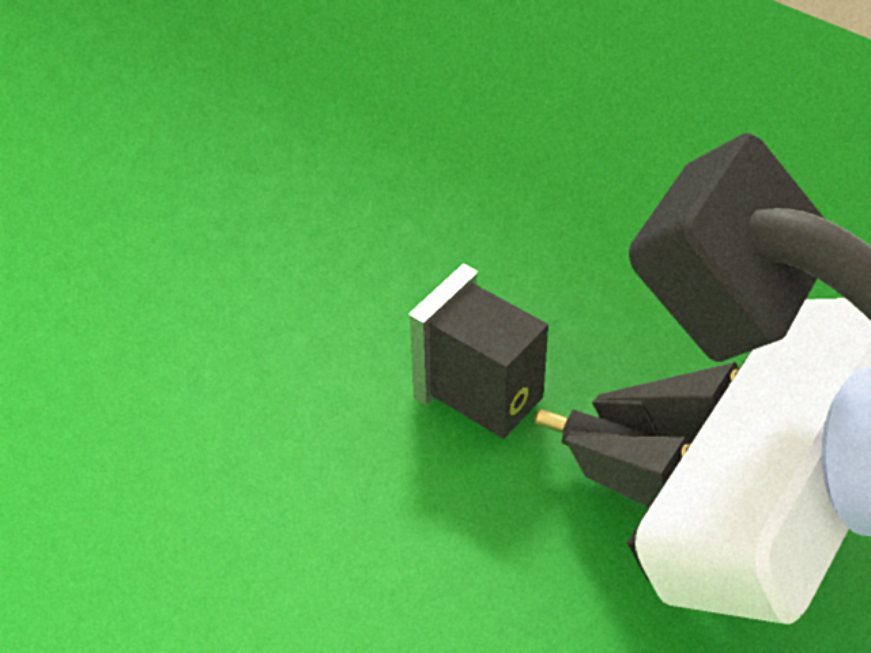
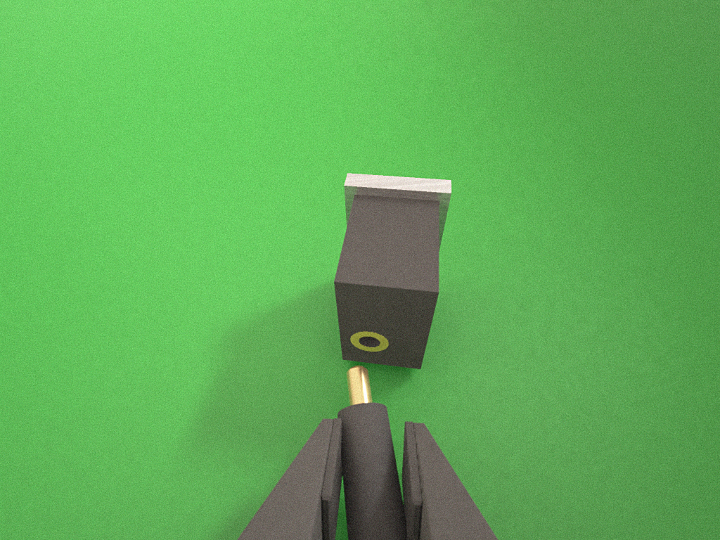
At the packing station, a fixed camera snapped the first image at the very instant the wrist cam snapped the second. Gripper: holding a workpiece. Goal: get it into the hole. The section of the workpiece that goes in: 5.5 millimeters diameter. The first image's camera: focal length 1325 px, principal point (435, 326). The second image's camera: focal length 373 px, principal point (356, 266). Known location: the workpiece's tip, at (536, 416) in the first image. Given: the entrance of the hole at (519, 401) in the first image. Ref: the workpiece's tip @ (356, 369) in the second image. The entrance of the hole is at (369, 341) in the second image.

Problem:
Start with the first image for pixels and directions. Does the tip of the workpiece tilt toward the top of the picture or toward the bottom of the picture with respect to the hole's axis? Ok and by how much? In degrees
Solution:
12 degrees down
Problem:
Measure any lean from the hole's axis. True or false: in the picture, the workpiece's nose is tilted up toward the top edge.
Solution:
False
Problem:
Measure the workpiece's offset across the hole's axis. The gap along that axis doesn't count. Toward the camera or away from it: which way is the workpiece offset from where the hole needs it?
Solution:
Toward
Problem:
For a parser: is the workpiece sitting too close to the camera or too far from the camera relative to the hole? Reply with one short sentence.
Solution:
It is too close to the camera.
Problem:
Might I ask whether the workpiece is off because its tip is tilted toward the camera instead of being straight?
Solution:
Yes
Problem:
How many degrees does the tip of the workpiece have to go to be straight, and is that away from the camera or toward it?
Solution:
10°, away from the camera
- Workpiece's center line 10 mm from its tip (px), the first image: (564, 425)
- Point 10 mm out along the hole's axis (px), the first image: (543, 415)
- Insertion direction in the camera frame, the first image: [-0.78, -0.45, 0.43]
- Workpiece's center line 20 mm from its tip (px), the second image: (367, 452)
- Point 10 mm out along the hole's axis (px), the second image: (364, 375)
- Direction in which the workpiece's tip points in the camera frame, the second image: [-0.12, -0.76, 0.63]
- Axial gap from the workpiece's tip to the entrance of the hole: 8.8 mm
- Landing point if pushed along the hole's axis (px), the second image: (361, 339)
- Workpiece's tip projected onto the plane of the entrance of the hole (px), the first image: (515, 403)
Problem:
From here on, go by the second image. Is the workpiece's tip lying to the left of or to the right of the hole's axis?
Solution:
Left
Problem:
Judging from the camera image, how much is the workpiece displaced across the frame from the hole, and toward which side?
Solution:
2.3 mm toward the left
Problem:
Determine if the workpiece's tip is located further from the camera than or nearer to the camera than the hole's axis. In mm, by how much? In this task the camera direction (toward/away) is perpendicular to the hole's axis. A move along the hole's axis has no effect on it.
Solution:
0.7 mm nearer
